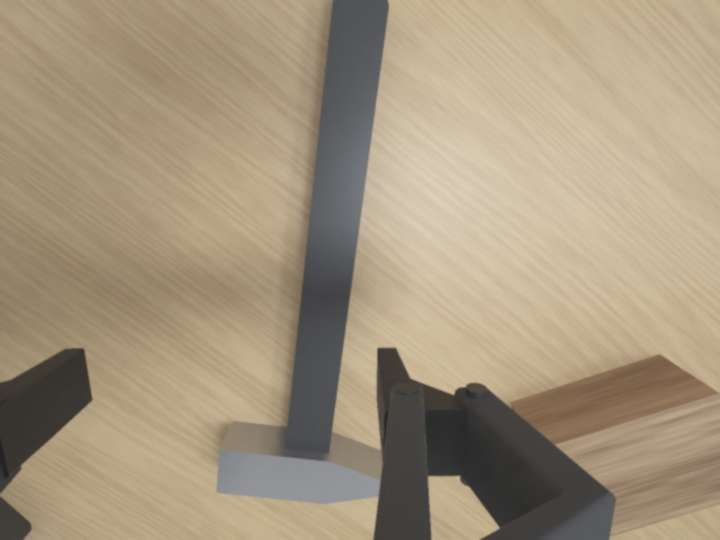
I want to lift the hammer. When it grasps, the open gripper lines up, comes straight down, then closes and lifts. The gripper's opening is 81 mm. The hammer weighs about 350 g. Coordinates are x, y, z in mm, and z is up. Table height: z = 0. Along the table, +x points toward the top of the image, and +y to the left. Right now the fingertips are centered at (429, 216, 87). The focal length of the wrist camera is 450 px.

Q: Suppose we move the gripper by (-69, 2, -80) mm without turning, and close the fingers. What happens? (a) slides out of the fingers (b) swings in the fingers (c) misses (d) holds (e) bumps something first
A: d

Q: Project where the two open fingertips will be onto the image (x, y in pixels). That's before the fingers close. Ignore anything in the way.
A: (197, 425) and (363, 424)
